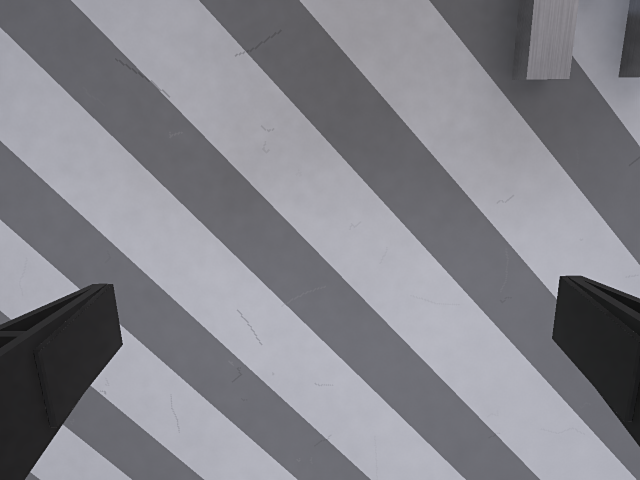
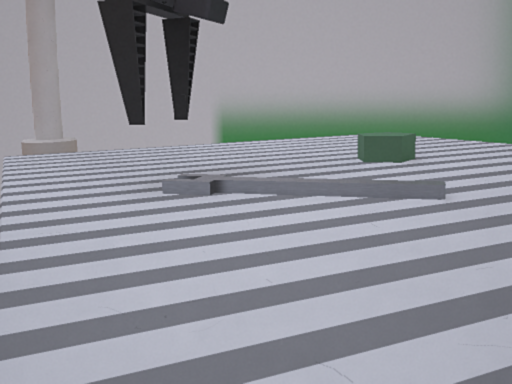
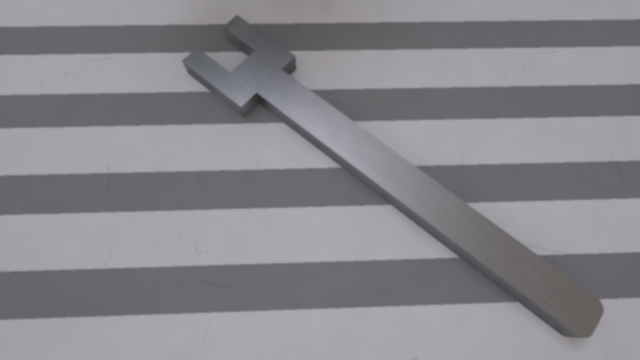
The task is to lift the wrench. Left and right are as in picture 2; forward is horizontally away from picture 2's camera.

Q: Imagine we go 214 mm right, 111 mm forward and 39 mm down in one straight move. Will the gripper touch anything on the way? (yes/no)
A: no
